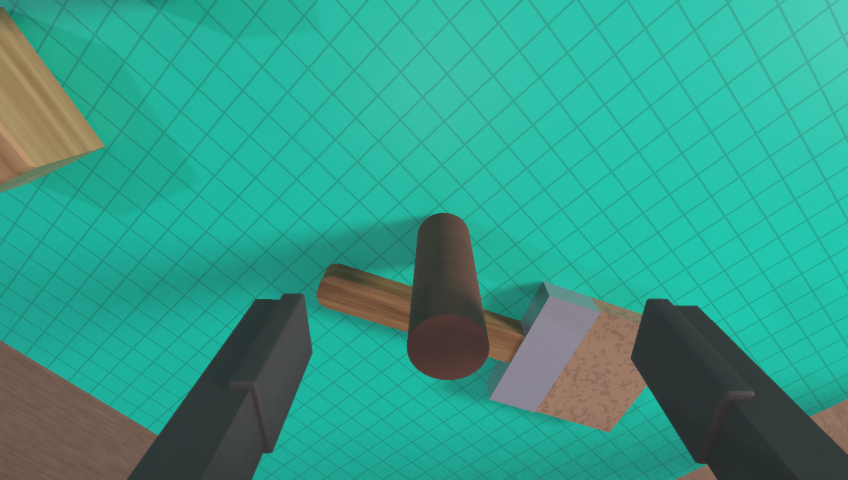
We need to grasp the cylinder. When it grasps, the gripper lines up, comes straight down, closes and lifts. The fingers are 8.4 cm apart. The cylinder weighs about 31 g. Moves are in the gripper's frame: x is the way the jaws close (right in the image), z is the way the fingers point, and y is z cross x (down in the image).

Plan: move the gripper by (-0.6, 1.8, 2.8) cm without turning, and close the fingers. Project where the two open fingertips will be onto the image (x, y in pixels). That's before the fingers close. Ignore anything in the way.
(319, 315) and (569, 319)

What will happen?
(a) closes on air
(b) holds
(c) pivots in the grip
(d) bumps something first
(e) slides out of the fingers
b
